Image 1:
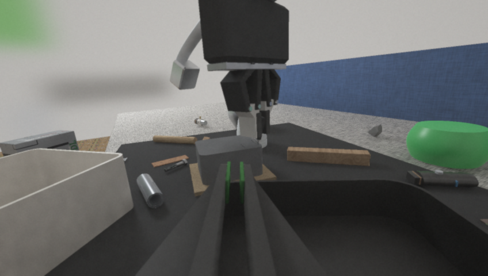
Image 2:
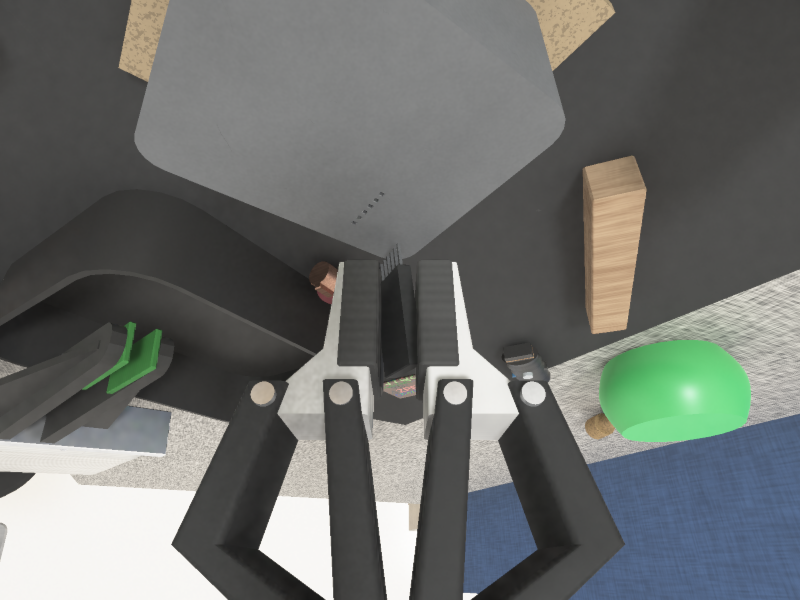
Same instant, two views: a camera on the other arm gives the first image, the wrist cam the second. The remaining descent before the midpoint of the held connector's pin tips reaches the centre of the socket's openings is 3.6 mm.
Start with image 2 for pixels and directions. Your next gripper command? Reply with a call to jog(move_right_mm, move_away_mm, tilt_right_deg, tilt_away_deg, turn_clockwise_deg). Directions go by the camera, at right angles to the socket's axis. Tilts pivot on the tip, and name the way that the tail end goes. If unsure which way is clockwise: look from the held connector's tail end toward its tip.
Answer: jog(-5.8, -13.4, -7, -11, 14)
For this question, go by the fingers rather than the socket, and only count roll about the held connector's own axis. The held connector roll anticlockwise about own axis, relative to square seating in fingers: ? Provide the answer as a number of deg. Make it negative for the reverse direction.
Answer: -22
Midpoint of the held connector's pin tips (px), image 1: (254, 142)
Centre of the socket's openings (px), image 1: (242, 145)
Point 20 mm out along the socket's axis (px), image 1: (241, 128)
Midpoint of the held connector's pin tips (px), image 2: (389, 254)
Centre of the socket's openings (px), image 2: (367, 209)
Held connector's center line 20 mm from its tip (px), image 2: (397, 327)
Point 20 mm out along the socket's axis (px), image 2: (364, 278)
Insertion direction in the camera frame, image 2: [0.00, -0.86, 0.51]
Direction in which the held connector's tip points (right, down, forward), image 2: [-0.11, -0.94, 0.33]
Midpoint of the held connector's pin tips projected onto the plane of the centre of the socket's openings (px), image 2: (389, 243)
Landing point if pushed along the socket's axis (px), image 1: (254, 145)
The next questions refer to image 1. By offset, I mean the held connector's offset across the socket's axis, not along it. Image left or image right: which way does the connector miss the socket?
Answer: Image right
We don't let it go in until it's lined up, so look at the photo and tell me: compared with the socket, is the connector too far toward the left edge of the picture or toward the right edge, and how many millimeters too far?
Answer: Toward the right edge, 14.0 mm
